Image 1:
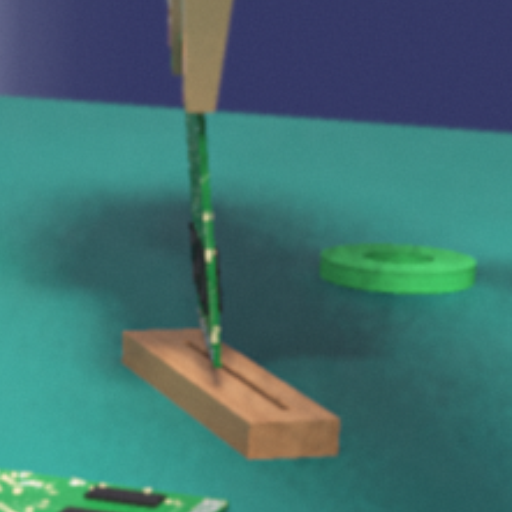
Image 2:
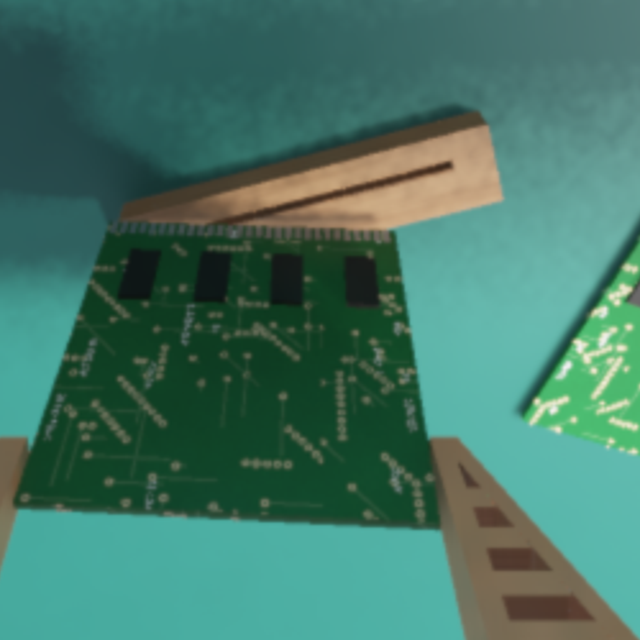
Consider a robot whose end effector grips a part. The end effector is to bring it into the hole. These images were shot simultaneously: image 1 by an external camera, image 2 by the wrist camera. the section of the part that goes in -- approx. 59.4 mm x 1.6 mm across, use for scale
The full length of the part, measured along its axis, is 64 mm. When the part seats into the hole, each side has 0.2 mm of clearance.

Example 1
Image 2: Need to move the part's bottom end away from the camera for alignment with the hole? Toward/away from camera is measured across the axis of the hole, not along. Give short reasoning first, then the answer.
Image 2: leading end at [251, 227], hole at [311, 201]
Image 1: leading end at [209, 343], hole at [234, 372]
Let g be the gap along the axis, d the offset away from image 2's camera, and s the offset to the right in image 2
s ≈ -12.9 mm
In image 2 it looks 3.9 mm out along the axis: 0.51 g + 0.86 d + 0.07 s = 3.9
In image 1 it looks 6.0 mm out along the axis: 0.97 g - 0.03 d - 0.23 s = 6.0
Solving: g = 3.2 mm, d = 3.7 mm
Answer: no

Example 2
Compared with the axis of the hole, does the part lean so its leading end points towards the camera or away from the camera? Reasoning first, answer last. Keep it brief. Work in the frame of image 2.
If it were straight, the part would be seen about 32° from end-on
It's seen about 39° from end-on
Its rear end leans 39 - 32 = 7° away from the camera, so its leading end points towards the camera
Answer: towards

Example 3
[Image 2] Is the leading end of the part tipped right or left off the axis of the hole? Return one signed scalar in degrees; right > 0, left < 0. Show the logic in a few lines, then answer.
Leading end at [251, 227]
50 mm back along its center line: [231, 432]
If it were straight, that would be at [249, 407]
The difference has a component of 20.2 px left
At about 6.58 px/mm, that's 20.2 / 6.58 = 3.1 mm
Its rear end leans asin(3.1 / 50) = 4° that way, so its leading end points right
Answer: 4

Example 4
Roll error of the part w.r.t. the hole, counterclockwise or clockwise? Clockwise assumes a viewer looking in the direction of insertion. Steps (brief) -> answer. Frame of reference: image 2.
Across its leading end, its midline runs from [114, 223] to [390, 232]
Matched to the hole, that would run from [123, 253] to [387, 200]
So it's rolled about 17° clockwise
Answer: clockwise
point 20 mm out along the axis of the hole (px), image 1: [239, 277]
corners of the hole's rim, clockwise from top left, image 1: [183, 341], [191, 341], [291, 408], [282, 408]
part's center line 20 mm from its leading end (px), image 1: [203, 248]
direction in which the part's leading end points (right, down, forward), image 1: [0.08, 0.98, 0.17]
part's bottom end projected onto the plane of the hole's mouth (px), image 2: [251, 219]
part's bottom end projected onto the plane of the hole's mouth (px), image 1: [209, 358]

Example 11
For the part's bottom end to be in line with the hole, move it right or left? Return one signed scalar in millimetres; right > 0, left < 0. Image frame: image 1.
5.3

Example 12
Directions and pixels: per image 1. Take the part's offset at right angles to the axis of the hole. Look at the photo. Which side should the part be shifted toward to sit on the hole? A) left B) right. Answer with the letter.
B

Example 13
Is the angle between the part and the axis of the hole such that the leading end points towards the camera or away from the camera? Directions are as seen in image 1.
towards
